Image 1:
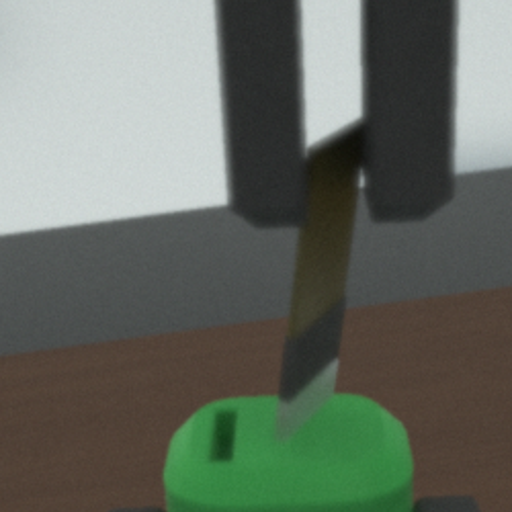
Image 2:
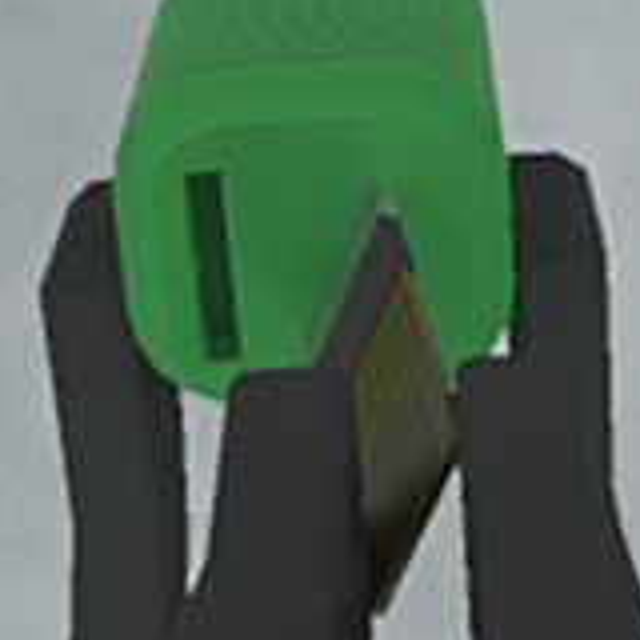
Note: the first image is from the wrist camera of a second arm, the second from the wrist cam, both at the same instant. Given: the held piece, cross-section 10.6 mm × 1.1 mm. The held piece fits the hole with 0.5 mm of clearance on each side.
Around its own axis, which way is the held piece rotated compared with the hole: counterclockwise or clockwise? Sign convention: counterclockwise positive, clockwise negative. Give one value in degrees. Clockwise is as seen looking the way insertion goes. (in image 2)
-25
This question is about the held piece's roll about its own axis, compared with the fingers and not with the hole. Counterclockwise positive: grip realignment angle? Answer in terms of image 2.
+26°
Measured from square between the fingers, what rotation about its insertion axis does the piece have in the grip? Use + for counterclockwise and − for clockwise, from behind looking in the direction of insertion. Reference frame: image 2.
-26°
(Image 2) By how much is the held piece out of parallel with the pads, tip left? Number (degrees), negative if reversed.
8
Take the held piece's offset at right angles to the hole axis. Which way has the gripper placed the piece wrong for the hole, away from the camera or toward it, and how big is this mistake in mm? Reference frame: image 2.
Toward the camera, 1.9 mm.
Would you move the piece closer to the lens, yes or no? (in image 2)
No
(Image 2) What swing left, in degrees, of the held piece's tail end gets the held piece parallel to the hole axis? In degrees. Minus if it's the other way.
9
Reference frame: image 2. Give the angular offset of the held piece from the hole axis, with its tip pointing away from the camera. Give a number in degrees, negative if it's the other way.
-5
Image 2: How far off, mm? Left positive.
-7.3 mm
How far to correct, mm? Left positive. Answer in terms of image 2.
7.3 mm
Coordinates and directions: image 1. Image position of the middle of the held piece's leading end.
(304, 416)
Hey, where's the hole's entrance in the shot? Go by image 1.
(223, 433)
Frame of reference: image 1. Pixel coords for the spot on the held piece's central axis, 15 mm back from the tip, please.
(323, 261)
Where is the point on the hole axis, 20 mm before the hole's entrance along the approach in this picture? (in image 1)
(206, 213)
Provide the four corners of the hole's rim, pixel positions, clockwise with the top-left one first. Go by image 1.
(215, 409), (237, 408), (232, 460), (207, 461)
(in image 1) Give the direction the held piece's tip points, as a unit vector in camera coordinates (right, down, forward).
[-0.09, 0.81, 0.58]
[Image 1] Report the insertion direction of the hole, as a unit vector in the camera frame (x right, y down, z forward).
[0.05, 0.88, 0.48]
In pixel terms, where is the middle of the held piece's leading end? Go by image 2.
(343, 261)
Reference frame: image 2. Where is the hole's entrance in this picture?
(213, 271)
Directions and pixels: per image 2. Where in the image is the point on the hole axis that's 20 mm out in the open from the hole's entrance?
(186, 435)
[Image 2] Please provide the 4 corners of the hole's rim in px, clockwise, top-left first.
(183, 176), (221, 173), (242, 362), (205, 364)
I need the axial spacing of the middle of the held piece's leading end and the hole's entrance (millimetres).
1.1
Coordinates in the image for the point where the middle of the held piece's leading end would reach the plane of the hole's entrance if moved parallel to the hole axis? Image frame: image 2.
(343, 253)
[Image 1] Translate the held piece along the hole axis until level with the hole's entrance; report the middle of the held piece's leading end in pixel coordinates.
(304, 427)
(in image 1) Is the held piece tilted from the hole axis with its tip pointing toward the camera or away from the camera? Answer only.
Away
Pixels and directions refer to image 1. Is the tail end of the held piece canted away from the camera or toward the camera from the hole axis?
Toward
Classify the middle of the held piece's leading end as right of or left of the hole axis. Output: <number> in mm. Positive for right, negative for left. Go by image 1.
7.5
